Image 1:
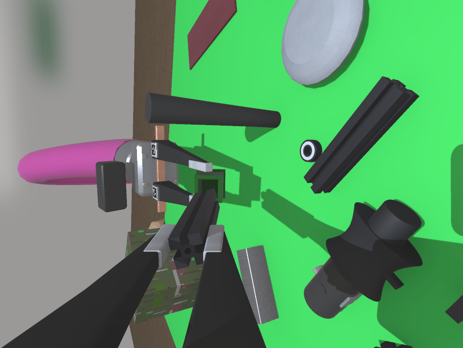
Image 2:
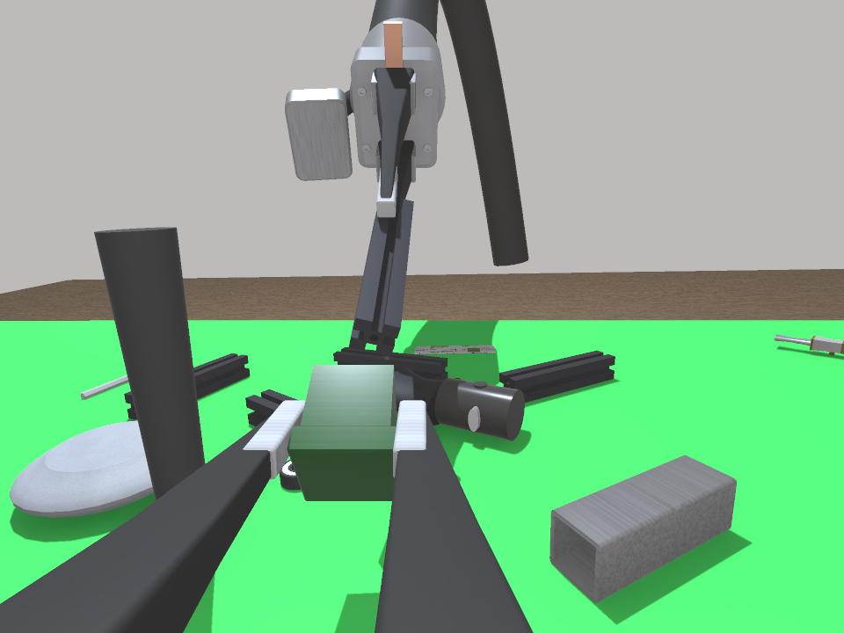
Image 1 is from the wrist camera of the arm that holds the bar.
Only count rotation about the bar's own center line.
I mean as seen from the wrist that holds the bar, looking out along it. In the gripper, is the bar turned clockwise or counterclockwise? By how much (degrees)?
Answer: 15° counterclockwise
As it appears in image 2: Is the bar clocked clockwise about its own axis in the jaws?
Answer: Yes
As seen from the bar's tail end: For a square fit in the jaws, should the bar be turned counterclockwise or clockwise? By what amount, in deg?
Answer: 15° clockwise
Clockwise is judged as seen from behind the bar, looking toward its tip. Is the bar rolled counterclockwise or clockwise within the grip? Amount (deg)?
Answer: 15° counterclockwise
